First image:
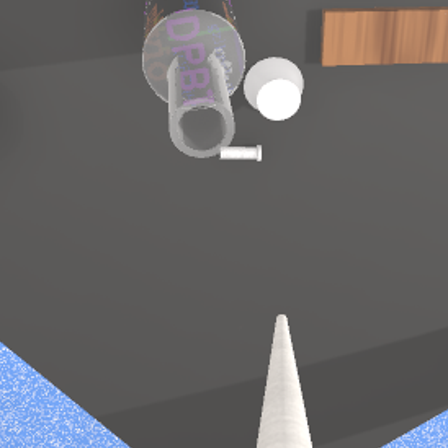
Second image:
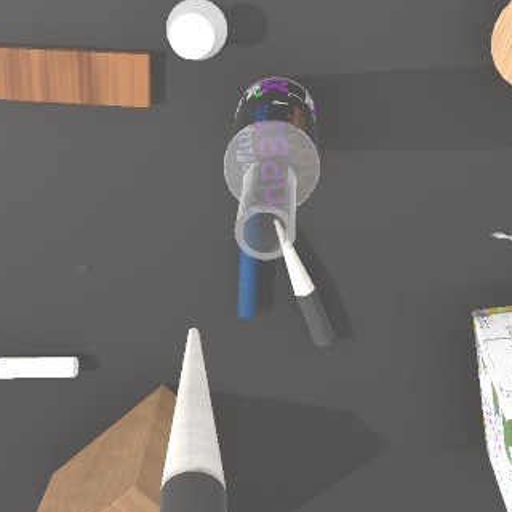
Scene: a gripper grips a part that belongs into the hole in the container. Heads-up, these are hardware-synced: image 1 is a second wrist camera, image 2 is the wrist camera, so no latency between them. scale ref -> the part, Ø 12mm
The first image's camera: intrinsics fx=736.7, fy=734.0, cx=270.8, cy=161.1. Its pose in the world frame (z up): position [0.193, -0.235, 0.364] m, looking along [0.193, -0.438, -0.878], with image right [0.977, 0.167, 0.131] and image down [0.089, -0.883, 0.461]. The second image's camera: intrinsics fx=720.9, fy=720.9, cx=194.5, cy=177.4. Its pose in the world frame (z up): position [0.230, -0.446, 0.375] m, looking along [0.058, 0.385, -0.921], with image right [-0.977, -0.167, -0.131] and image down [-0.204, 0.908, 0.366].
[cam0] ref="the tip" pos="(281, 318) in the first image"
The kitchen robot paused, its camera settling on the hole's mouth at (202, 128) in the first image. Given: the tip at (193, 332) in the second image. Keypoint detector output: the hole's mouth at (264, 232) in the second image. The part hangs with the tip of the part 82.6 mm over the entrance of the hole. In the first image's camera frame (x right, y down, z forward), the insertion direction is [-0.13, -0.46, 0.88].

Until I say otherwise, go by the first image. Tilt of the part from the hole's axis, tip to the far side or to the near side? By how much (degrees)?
far side, 4 degrees

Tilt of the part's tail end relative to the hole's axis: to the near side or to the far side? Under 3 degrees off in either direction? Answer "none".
near side

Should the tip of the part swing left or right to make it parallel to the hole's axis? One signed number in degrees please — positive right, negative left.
-7

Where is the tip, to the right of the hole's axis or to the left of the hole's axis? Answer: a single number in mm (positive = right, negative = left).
12.6

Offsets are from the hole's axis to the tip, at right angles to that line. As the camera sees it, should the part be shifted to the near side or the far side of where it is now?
the near side

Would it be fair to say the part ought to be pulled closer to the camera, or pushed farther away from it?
pulled
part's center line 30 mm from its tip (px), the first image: (283, 409)
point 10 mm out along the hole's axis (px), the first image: (203, 142)
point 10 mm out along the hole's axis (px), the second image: (263, 245)
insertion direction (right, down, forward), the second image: [0.13, -0.37, 0.92]
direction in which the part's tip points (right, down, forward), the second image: [0.00, -0.42, 0.91]
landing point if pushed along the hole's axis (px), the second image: (225, 198)
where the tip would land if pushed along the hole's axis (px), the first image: (246, 159)
